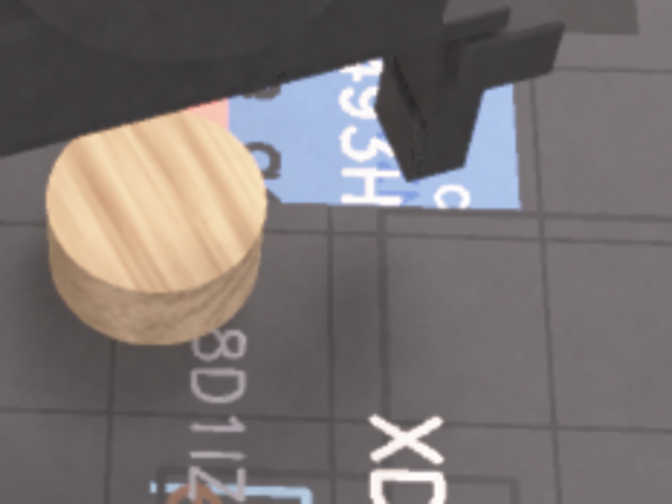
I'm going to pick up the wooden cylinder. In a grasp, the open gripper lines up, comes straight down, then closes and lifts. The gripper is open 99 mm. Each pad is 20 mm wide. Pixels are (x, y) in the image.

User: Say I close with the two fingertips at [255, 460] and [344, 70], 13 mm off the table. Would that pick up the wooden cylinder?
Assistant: No
